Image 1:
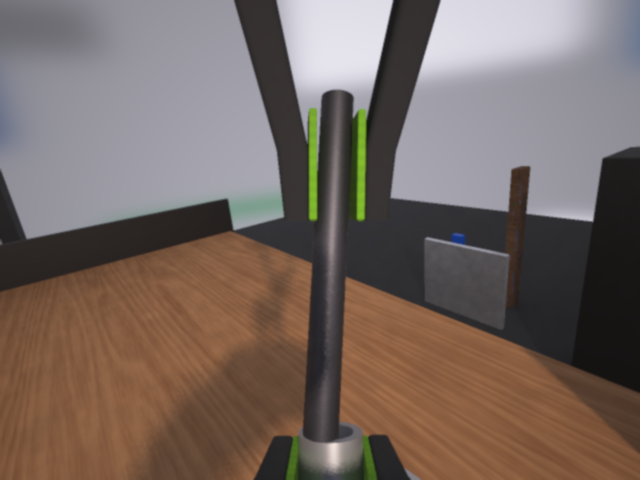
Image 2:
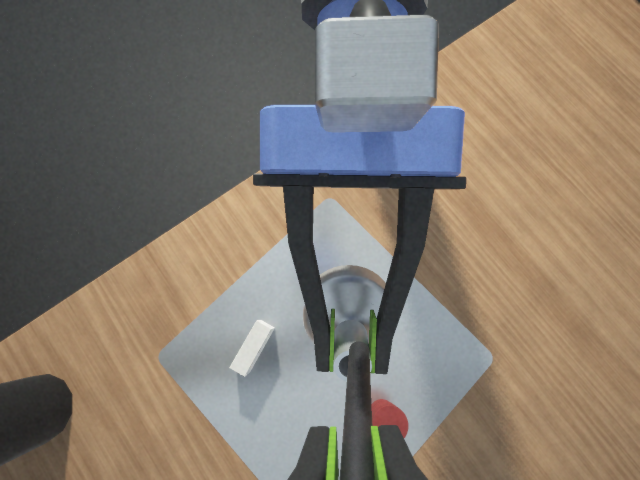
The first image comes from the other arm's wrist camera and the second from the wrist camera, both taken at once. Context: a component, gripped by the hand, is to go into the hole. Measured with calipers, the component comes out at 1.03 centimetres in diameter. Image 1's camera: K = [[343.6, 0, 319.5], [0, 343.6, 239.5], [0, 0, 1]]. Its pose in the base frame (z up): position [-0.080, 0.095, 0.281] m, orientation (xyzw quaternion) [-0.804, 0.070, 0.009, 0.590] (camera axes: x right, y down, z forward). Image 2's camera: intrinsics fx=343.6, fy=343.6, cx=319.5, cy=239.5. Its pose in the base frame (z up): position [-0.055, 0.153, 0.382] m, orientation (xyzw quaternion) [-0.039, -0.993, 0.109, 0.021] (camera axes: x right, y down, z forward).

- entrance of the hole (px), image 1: (330, 431)
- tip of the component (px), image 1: (320, 434)
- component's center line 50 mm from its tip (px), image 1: (329, 258)
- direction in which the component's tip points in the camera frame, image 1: [-0.05, 0.99, -0.11]
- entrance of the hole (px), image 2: (352, 366)
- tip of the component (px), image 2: (359, 350)
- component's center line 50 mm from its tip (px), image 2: (358, 420)
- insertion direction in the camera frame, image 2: [0.05, -0.28, 0.96]
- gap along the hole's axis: 3.1 mm
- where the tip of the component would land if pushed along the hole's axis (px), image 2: (358, 347)
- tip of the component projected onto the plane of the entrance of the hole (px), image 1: (320, 446)
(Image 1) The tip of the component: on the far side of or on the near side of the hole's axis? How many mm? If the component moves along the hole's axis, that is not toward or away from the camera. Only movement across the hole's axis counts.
near side, 11.9 mm
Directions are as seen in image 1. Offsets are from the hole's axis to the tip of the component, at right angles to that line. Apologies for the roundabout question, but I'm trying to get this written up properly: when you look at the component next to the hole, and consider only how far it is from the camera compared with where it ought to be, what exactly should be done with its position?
Move it farther from the camera
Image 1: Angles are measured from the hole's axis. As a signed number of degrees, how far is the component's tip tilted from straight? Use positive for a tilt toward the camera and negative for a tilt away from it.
-4.9°
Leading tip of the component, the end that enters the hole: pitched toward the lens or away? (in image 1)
Away
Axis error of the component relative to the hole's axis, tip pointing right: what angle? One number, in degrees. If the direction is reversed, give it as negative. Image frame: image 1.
-4.1
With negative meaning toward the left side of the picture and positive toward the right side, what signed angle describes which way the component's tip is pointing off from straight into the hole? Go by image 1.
-4.1°
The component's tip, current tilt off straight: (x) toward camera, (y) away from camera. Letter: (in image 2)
y
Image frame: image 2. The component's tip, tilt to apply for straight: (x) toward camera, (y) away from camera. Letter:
x
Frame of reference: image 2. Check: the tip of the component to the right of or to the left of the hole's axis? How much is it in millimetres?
right, 4.1 mm
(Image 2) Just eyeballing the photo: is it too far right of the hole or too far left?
It's too far right.
